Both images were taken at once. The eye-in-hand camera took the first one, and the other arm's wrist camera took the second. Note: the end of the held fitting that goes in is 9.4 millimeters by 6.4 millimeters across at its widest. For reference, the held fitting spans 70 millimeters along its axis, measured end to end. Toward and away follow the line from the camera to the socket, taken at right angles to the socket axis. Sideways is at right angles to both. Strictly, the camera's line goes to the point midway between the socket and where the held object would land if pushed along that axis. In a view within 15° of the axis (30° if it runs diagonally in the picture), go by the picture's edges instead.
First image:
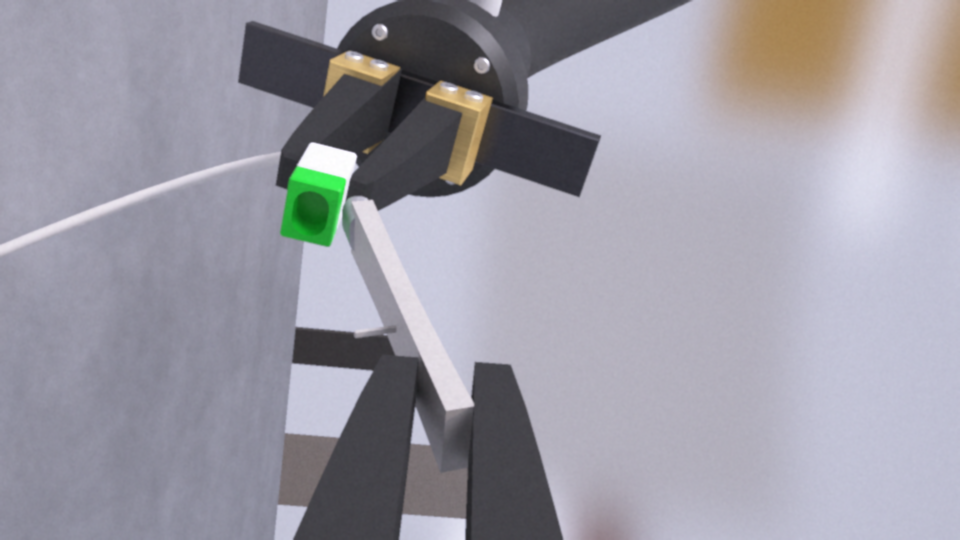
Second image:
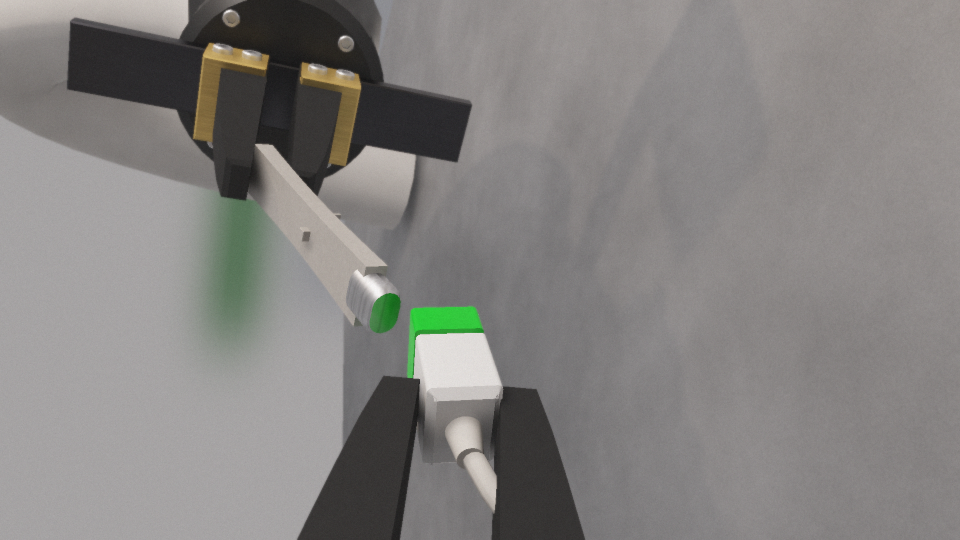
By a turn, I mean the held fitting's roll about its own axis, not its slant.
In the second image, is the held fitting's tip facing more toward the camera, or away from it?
Toward
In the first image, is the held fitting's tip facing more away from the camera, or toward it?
Away
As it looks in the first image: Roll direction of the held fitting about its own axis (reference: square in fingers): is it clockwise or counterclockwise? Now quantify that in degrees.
0°
